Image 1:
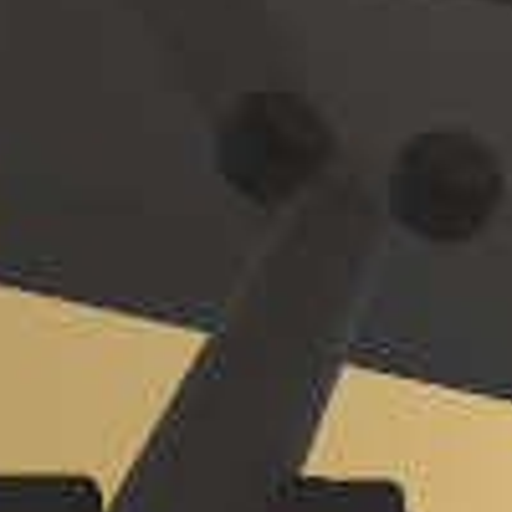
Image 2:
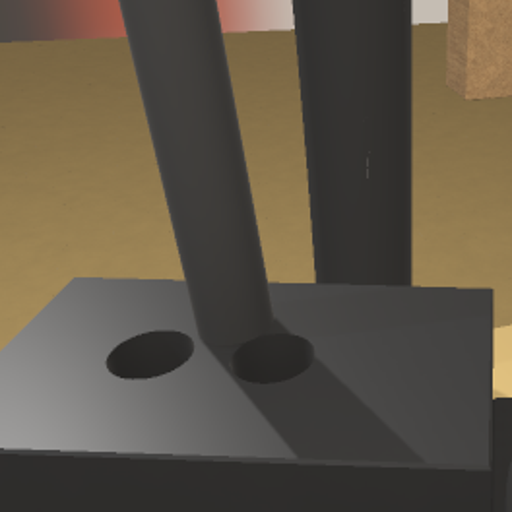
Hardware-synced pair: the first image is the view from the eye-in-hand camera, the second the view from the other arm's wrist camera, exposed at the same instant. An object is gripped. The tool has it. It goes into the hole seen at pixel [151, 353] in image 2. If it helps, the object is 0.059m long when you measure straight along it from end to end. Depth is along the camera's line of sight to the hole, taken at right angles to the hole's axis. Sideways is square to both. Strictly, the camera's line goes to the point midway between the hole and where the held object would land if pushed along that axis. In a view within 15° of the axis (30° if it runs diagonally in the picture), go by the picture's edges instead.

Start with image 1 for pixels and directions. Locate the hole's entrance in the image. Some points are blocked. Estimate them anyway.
(444, 186)
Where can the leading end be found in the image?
(332, 235)
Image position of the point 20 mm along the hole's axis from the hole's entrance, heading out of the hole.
(395, 283)
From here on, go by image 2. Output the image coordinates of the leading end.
(236, 323)
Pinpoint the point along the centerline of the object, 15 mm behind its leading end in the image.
(206, 180)
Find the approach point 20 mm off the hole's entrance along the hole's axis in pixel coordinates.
(107, 147)
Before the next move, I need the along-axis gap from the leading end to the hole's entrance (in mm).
0
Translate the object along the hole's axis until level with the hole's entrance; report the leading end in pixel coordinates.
(236, 326)
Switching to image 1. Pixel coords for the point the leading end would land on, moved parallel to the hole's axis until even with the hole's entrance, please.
(333, 234)
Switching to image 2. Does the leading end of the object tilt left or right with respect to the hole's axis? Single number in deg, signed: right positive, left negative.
3
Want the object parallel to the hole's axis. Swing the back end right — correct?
Yes
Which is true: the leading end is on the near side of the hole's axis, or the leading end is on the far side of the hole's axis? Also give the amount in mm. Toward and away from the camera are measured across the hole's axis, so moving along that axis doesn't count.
2 mm to the far side
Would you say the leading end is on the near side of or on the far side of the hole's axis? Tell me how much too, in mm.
2 mm to the far side
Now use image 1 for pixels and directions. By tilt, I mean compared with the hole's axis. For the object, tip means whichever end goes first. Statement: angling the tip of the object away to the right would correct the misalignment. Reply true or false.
true
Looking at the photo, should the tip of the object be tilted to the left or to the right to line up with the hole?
To the right.
